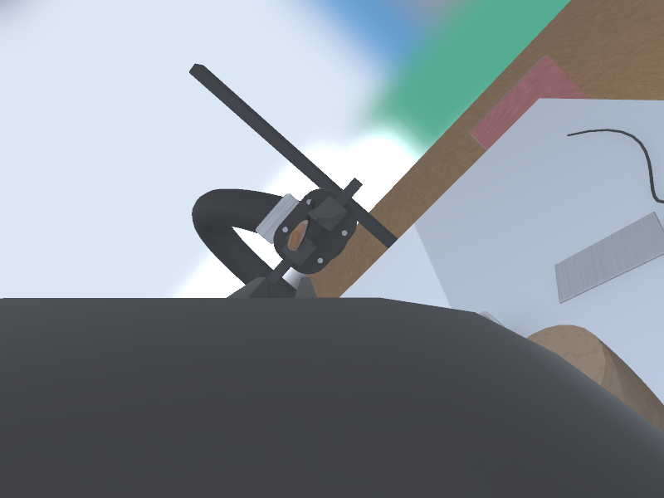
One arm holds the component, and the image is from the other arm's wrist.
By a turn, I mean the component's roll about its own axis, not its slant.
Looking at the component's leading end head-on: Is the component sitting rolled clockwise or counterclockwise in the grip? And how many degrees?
Counterclockwise, 25°
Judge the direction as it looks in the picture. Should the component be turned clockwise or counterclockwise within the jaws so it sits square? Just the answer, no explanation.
Clockwise
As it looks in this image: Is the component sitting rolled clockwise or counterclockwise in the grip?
Counterclockwise
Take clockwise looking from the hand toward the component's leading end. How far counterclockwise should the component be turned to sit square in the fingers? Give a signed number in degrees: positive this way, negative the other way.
25
